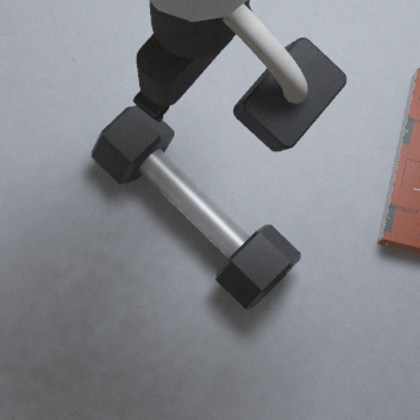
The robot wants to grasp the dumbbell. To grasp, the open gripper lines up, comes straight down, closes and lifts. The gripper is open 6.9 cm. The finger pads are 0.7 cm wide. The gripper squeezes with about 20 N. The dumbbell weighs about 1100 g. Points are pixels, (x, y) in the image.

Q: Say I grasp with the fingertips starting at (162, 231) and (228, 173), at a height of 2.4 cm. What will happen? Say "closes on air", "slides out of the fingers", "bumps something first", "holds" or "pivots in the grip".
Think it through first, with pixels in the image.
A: Way in: clear.
The fingers overlap it by 1.5 cm from their tips.
Width at the pads: 2.3 cm
Once gripped, the pads press on it head-on.
Weight: about 1100 g
Center of mass: (194, 204), 0.1 cm horizontally from the middle of where it's gripped
The pads can hold that.
Answer: holds
